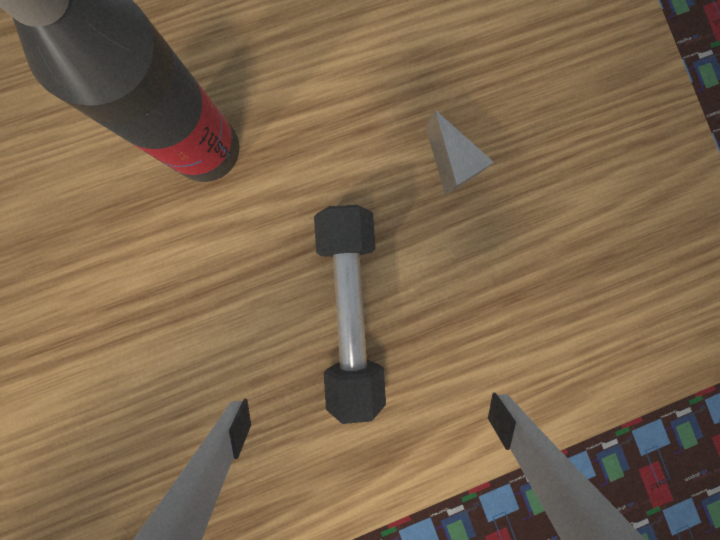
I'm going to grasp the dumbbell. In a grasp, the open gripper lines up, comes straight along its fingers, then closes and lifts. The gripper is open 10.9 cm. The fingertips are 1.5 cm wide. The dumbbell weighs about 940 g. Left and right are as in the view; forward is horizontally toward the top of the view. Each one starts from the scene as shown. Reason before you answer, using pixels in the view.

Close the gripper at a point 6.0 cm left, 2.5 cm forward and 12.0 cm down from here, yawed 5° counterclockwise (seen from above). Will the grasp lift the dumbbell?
Open fingertips: (230, 323) and (353, 311)
Their height above the table: 2.3 cm
Way in: a finger hits the dumbbell at (355, 325).
Answer: No

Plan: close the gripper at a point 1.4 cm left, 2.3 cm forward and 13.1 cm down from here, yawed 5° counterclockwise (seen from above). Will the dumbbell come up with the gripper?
Open fingertips: (286, 322) and (403, 311)
Their height above the table: 1.2 cm
Way in: clear.
The fingers overlap it by 2.7 cm from their tips.
Width at the pads: 2.4 cm
Once gripped, the pads press on it head-on.
Weight: about 940 g
Center of mass: (349, 310)
The pads can hold that.
Answer: Yes
